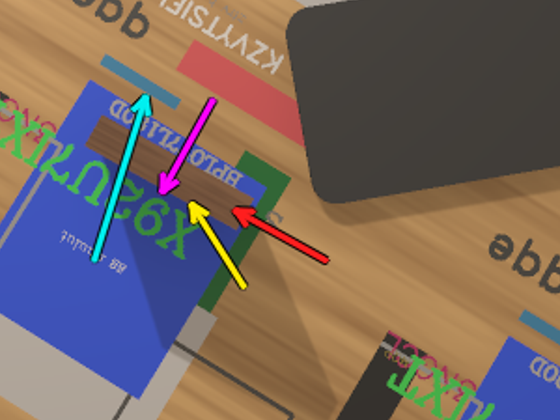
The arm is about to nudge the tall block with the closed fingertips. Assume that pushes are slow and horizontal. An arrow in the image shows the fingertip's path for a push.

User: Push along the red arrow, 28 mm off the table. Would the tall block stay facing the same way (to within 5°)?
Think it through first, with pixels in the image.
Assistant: The push goes from (325, 260) to (236, 210).
In the image, it goes mostly left.
The center of mass is at (172, 175).
The push's line passes through the center of mass.
Pushing left, through the center of mass, slides it with almost no turn.
Answer: Yes
